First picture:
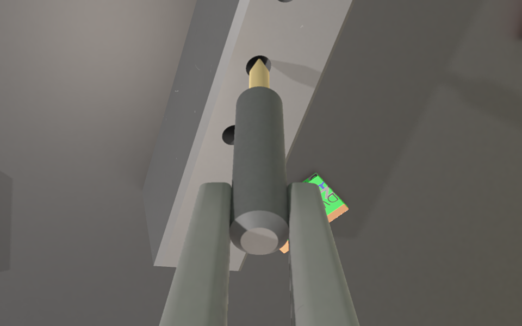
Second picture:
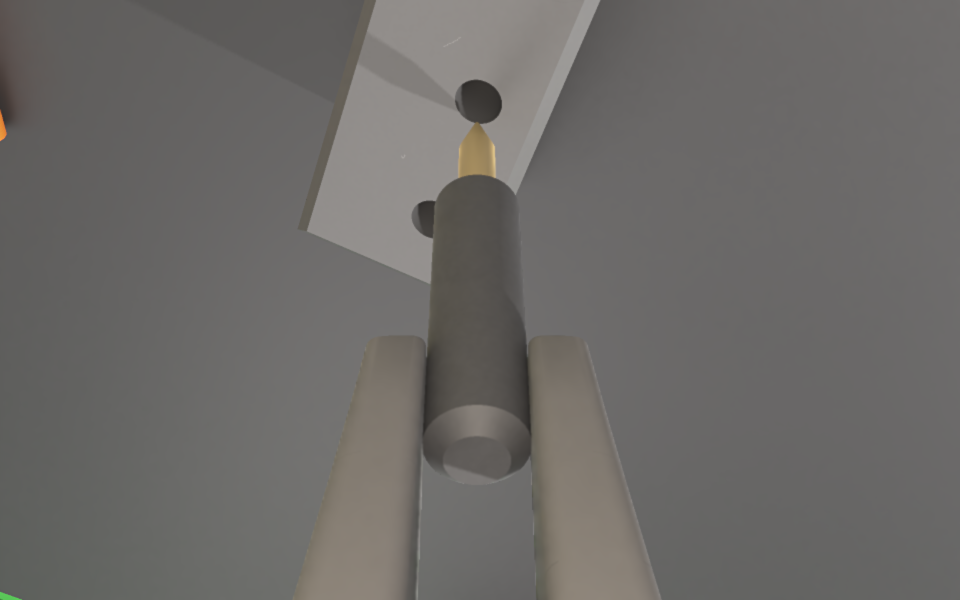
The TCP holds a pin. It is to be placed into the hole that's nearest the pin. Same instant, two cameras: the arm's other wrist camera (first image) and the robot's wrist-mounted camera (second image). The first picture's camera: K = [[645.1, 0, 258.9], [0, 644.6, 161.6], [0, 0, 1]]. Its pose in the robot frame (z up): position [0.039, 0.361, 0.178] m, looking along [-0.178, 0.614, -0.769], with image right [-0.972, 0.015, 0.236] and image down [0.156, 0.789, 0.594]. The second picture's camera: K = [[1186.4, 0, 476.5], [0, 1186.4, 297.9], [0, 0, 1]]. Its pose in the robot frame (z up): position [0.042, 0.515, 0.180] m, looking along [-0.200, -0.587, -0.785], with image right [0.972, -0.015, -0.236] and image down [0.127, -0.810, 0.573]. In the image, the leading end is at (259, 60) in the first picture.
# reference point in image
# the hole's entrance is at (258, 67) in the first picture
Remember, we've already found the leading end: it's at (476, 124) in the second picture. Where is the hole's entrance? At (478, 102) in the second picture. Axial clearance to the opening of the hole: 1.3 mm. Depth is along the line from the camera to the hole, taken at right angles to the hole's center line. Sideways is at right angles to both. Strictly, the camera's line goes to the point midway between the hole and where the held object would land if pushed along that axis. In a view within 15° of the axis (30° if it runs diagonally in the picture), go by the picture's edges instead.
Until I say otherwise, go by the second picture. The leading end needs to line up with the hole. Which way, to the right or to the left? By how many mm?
Left, 1.2 mm
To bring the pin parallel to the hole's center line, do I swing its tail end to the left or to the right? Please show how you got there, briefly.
Leading end at (476, 124)
50 mm back along its center line: (477, 360)
If it were straight, that would be at (362, 346)
The difference has a component of 107.0 px to the right
At about 9.71 px/mm, that's 107.0 / 9.71 = 11.0 mm
Its tail end leans asin(11.0 / 50) = 13° that way, so its leading end points to the left
Answer: Left
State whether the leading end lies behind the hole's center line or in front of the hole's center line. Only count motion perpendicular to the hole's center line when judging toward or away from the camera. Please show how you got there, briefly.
The second picture: leading end at (476, 124), hole at (478, 102)
The first picture: leading end at (259, 60), hole at (258, 67)
Let g be the gap along the axis, d the offset away from the second picture's camera, and s the offset to the right in the second picture
s ≈ 1.2 mm
In the second picture it looks 2.8 mm out along the axis: 0.5 g + 0.87 d - 0.01 s = 2.8
In the first picture it looks -1.5 mm out along the axis: 0.53 g - 0.57 d - 0.62 s = -1.5
Solving: g = 1.3 mm, d = 2.5 mm
Answer: Behind
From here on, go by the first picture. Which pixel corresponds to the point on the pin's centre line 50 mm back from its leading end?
(259, 186)
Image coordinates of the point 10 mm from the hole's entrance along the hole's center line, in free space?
(268, 87)
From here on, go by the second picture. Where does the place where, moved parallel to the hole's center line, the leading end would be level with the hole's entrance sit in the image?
(479, 120)
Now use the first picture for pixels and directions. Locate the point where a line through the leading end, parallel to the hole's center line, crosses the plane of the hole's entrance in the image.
(258, 57)
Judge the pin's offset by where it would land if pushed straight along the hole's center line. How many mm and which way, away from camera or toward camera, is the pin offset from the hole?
2.6 mm toward the camera.
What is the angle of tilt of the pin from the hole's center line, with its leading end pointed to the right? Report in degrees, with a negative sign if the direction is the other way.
+12
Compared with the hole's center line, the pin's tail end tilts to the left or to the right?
Left
